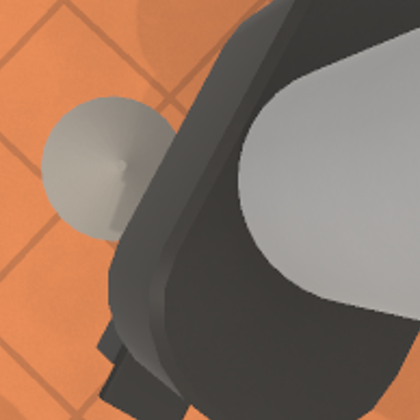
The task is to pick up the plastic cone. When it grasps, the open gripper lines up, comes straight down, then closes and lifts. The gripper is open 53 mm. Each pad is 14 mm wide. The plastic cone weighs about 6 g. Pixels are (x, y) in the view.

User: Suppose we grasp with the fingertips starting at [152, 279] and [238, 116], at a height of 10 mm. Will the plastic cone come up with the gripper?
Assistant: No.
